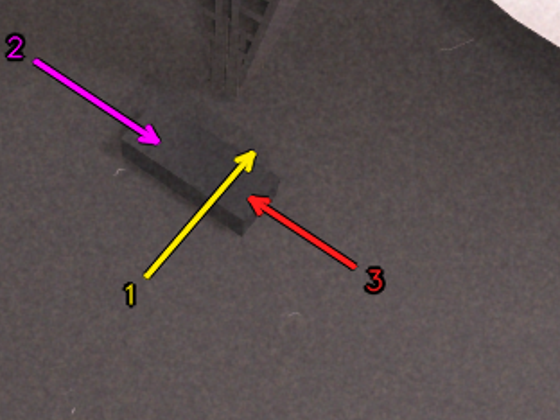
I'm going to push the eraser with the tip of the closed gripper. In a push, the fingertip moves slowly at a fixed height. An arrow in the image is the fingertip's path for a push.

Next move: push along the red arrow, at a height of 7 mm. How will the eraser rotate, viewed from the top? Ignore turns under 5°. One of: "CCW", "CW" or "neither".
neither
